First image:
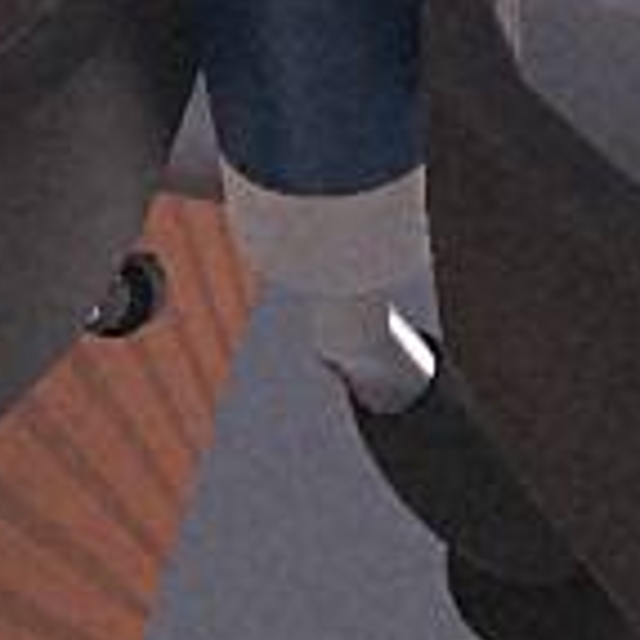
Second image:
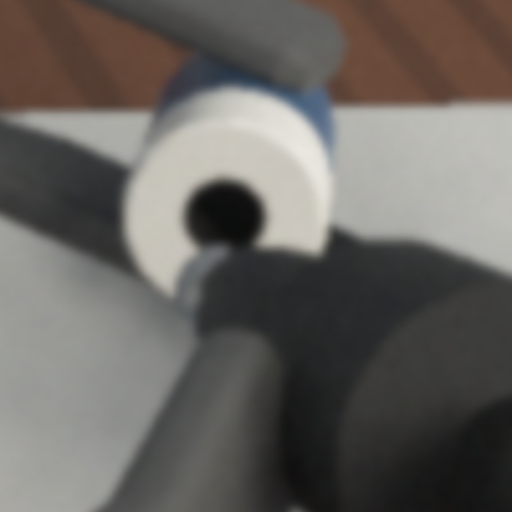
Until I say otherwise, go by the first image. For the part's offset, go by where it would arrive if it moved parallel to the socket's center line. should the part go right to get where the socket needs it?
yes
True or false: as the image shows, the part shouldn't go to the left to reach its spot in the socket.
True
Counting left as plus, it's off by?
1.1 mm
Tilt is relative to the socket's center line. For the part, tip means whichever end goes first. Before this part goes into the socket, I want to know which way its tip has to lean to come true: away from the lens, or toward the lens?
Away from the lens
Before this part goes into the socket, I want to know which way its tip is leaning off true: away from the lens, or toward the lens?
Toward the lens
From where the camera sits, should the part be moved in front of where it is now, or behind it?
in front
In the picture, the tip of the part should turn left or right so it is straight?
right
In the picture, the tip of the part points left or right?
left
